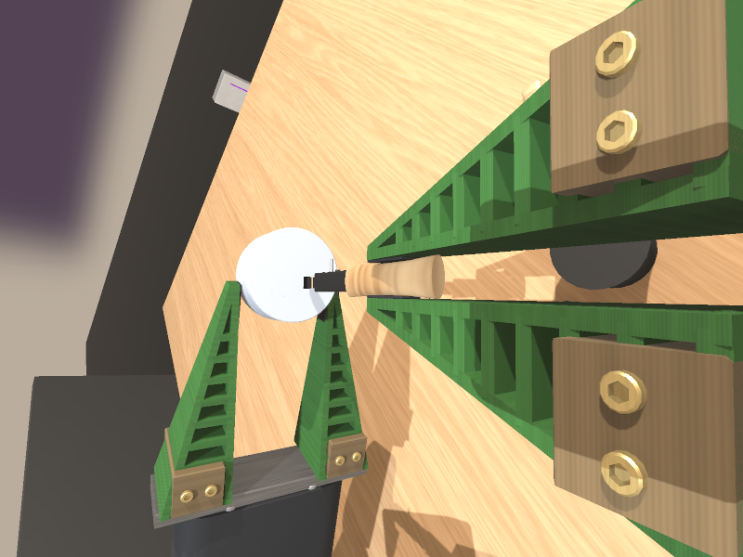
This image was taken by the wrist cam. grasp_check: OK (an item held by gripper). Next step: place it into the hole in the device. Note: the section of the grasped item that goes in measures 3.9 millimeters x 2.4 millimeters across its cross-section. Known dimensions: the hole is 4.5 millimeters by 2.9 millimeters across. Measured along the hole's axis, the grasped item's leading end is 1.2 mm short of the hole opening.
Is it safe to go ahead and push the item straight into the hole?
Yes. It's lined up and straight, so slide it straight in.
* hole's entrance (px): (307,282)
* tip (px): (308,282)
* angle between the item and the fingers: 0 degrees
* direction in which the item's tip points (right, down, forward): [-0.52, 0.03, 0.85]
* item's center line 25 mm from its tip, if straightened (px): (339,281)
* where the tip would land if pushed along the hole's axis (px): (307,282)
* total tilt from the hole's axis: 0 degrees
